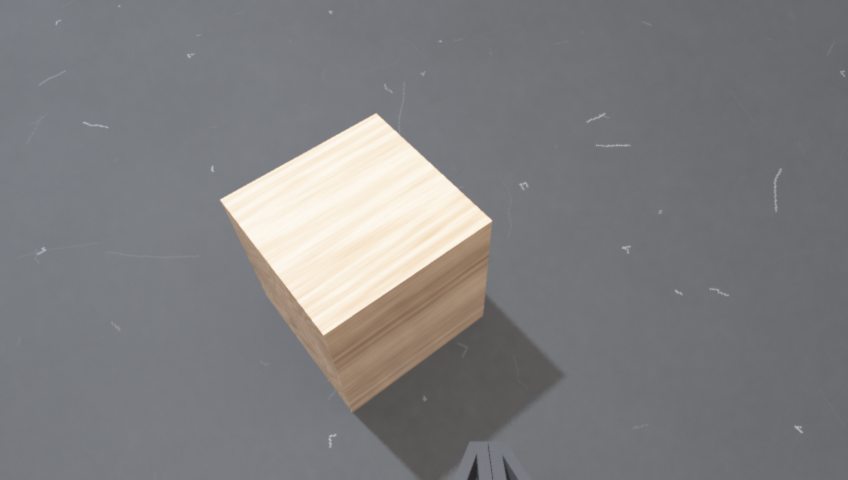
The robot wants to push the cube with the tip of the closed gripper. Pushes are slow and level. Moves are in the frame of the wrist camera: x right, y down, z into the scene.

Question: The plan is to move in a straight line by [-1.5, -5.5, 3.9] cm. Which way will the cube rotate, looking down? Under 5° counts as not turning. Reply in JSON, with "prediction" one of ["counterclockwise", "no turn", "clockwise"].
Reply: {"prediction": "counterclockwise"}

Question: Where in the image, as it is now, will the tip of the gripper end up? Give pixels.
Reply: [428, 237]

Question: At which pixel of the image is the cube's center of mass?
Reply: [364, 263]

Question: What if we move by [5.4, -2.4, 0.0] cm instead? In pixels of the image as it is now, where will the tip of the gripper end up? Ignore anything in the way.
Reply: [701, 356]
